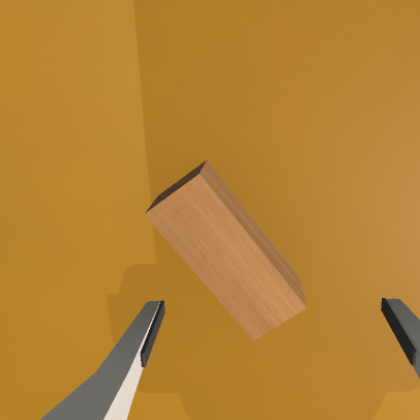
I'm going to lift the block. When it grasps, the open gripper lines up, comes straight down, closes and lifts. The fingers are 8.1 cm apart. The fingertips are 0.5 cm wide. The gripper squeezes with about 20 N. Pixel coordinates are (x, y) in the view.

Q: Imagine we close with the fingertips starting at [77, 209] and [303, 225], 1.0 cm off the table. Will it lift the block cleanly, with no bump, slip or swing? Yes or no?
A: Yes
